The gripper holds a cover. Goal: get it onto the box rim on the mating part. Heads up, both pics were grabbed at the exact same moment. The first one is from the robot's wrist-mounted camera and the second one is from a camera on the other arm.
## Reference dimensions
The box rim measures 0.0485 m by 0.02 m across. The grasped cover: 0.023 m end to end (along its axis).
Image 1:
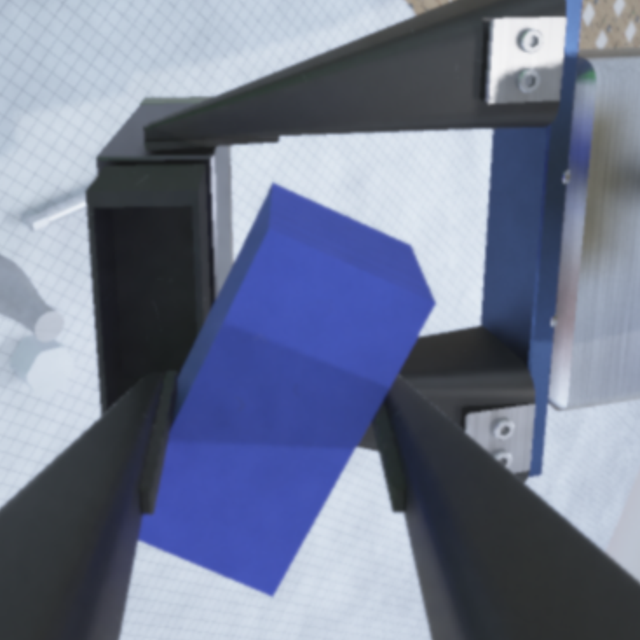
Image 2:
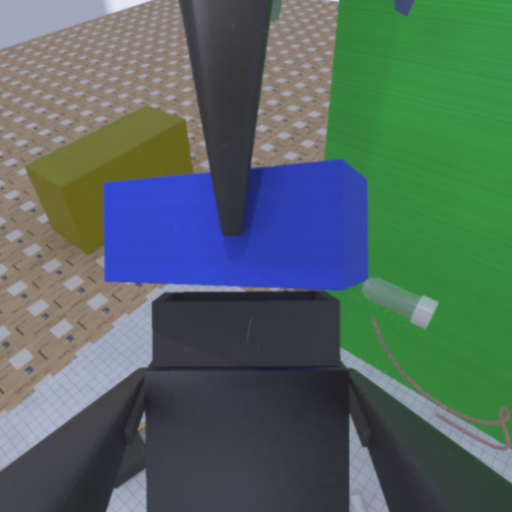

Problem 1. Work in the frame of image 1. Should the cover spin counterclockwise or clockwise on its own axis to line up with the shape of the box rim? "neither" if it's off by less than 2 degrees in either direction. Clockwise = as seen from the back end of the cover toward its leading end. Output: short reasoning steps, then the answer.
Across its leading end, its midline runs from (207, 317) to (340, 375)
Matched to the box rim, that would run from (201, 346) to (347, 346)
So it's rolled about 26° clockwise
So: Counterclockwise
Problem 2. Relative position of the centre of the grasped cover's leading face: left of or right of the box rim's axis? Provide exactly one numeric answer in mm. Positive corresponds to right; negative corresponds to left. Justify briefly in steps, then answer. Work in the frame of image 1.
Leading end at (274, 346), box rim at (148, 317)
Gap along the axis ≈ 6.7 mm
Pushed straight on, it lands at (273, 328)
Its miss has a component of 125.5 px right
Scale that way ≈ 5.46 px/mm
Offset = 125.5 / 5.46 = 23.0 mm
So: +23.0
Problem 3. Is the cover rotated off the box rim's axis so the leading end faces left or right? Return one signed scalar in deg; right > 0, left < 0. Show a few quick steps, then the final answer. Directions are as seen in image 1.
Leading end at (274, 346)
20 mm back along its center line: (271, 412)
If it were straight, that would be at (275, 413)
The difference has a component of 4.3 px left
At about 6.68 px/mm, that's 4.3 / 6.68 = 0.6 mm
Its back end leans asin(0.6 / 20) = 2° that way, so its leading end points right
So: +2
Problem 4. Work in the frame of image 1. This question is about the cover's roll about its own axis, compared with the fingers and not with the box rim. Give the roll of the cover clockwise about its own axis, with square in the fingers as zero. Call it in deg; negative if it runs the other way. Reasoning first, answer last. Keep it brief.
Across its leading end, its midline runs from (207, 317) to (340, 375)
Square in the fingers, that would run from (201, 346) to (347, 346)
So it's rolled about 26° clockwise
So: +26
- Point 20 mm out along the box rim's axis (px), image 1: (129, 376)
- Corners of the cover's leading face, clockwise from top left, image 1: (272, 181), (411, 244), (275, 496), (147, 441)
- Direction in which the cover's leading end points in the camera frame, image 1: [0.04, -0.22, 0.98]
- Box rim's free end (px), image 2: (244, 295)
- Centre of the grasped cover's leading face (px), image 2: (235, 281)
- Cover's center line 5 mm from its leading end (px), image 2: (235, 259)
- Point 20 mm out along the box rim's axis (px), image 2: (244, 224)
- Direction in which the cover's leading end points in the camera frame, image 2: [0.01, 1.00, -0.01]
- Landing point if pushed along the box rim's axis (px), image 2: (235, 310)
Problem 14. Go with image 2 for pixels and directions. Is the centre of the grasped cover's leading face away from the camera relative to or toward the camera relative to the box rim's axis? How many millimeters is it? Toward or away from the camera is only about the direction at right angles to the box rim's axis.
22.9 mm toward
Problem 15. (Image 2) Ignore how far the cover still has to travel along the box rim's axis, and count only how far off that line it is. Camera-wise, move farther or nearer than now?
Farther
